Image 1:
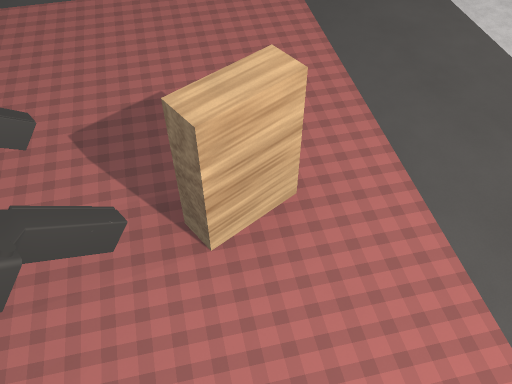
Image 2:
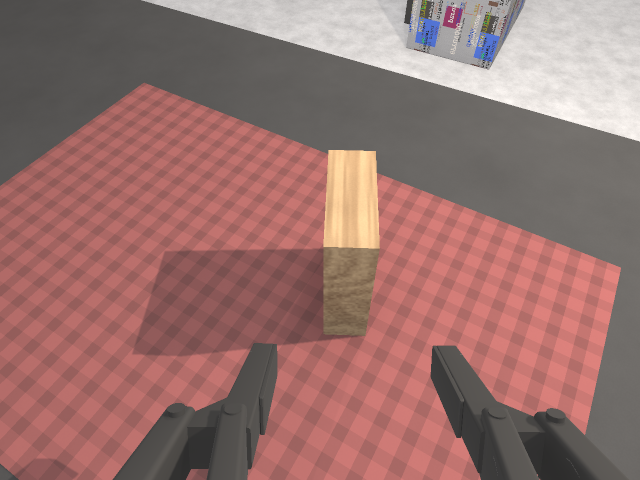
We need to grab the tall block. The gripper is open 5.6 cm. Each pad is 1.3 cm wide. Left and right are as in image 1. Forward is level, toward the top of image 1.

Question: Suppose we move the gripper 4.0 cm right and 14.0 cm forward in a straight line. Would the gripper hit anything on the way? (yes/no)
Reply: yes
